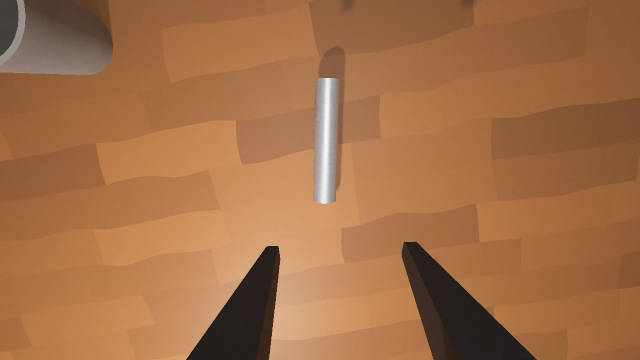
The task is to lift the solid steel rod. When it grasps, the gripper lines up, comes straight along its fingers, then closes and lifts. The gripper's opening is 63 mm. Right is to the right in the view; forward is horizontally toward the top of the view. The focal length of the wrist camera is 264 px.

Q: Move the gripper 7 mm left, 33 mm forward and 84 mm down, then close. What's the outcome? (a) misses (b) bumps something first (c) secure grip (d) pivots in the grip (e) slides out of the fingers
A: a

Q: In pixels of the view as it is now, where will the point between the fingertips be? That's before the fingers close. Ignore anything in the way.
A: (323, 162)
